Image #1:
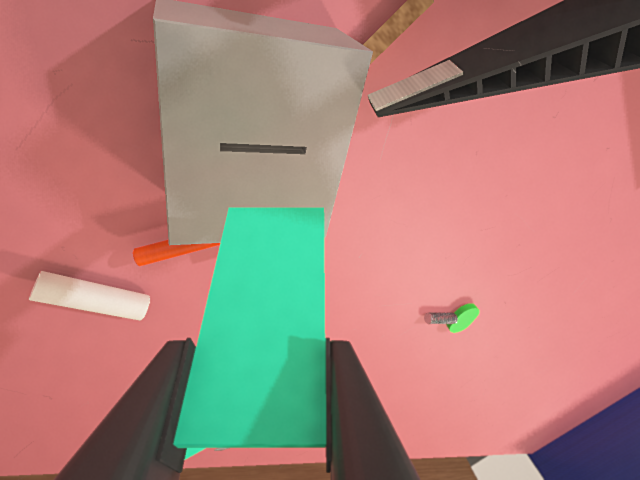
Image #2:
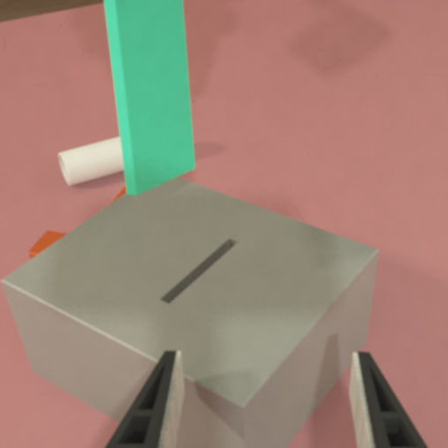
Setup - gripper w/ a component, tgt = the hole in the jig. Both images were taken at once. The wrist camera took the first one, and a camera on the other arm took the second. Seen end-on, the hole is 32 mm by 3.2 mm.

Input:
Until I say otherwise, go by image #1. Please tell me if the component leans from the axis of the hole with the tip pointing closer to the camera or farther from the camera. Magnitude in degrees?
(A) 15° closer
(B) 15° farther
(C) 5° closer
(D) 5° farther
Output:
C

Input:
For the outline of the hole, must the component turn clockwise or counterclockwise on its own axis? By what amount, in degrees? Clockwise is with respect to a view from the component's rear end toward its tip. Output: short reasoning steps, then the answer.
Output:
Across its tip, its midline runs from (229, 210) to (324, 210)
Matched to the hole, that would run from (228, 202) to (322, 217)
So it's rolled about 13° counterclockwise
Final answer: 13° clockwise

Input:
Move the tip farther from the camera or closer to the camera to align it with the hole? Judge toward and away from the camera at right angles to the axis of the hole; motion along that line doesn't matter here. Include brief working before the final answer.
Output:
Image #1: tip at (276, 210), hole at (264, 148)
Image #2: tip at (163, 181), hole at (200, 269)
Let g be the gap along the axis, d the offset away from image #1's camera, and s the offset to the right in image #1
s ≈ -3.9 mm
In image #1 it looks 19.7 mm out along the axis: 0.47 g + 0.88 d + 0.03 s = 19.7
In image #2 it looks 23.5 mm out along the axis: 0.78 g + 0.17 d - 0.61 s = 23.5
Solving: g = 25.1 mm, d = 9.1 mm
Final answer: Closer

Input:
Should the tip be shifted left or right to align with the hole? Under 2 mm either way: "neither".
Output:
Right

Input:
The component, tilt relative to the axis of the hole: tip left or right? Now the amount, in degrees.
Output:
19° right
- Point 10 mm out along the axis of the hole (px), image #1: (270, 161)
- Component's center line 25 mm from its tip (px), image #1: (270, 271)
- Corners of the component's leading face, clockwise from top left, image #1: (228, 207), (324, 207), (324, 212), (230, 212)
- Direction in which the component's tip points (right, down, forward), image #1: [0.00, -0.75, 0.66]
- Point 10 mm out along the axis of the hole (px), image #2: (198, 240)
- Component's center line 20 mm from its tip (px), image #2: (155, 100)
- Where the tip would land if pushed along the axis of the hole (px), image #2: (173, 257)
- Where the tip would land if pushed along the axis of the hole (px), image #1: (262, 172)

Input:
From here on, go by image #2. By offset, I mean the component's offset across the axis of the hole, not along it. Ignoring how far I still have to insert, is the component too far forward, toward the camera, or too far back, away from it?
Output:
It's too far back.

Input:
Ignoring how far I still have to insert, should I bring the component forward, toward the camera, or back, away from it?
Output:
I should bring it forward.
